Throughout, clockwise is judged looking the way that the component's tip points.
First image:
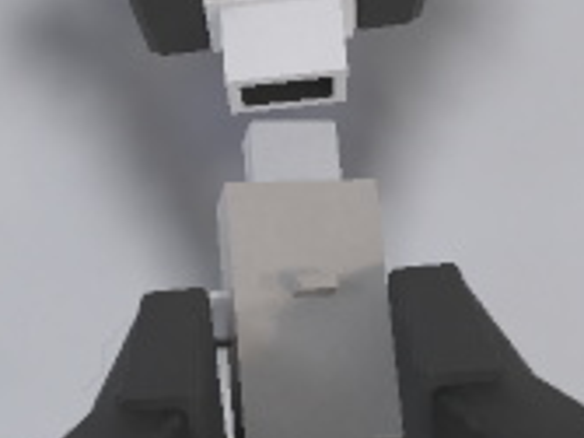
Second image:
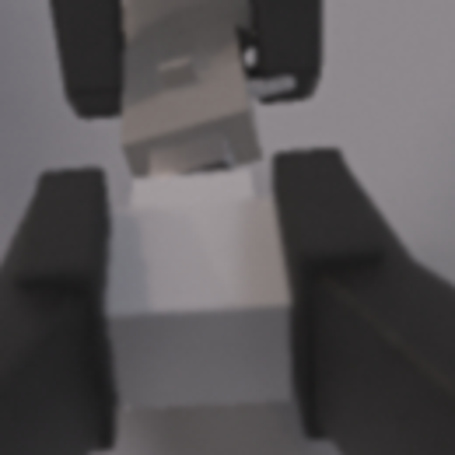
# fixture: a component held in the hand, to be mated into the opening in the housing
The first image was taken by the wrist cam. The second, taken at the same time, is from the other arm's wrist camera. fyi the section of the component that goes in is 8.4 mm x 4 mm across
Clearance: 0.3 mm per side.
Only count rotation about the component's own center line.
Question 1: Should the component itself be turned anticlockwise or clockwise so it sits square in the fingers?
anticlockwise
